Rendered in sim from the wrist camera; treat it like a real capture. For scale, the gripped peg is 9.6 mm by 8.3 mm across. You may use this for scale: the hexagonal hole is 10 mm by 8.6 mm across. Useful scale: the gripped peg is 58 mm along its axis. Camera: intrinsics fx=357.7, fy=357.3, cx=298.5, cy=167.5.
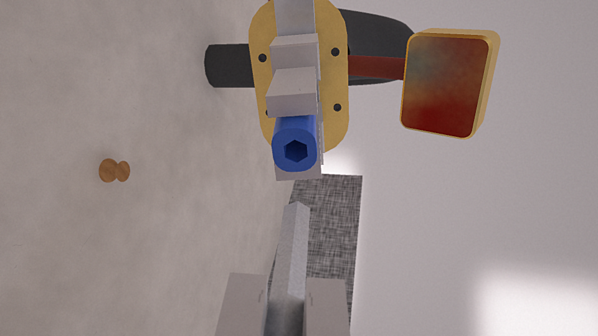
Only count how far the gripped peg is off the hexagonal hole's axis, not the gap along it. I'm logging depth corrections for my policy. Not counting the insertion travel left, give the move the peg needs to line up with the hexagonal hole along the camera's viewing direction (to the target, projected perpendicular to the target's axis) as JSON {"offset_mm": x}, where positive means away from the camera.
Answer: {"offset_mm": -8.0}
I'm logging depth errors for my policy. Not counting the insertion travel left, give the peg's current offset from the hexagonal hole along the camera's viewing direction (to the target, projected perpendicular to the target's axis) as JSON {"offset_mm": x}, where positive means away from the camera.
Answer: {"offset_mm": 8.0}
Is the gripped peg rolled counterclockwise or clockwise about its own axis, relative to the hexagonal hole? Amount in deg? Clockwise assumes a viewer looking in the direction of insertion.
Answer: 9 degrees clockwise
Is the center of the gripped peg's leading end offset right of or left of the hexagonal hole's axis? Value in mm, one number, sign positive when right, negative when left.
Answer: 1.6
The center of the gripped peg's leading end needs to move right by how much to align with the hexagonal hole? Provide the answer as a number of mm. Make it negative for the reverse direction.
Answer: -1.6
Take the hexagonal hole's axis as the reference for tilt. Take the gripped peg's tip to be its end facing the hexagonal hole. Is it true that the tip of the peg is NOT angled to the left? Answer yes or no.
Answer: yes
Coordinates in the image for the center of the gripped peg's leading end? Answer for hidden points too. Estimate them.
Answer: (296, 211)
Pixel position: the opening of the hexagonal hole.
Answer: (295, 151)
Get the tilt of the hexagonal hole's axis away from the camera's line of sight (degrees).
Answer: 29
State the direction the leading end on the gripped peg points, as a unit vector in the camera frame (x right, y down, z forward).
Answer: [0.06, -0.53, 0.85]
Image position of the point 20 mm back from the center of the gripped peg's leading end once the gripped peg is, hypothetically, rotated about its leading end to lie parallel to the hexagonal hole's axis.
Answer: (294, 257)
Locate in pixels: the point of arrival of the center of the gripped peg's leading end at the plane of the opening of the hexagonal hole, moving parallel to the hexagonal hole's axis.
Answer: (298, 169)
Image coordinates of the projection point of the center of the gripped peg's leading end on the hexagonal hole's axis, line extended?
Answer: (293, 191)
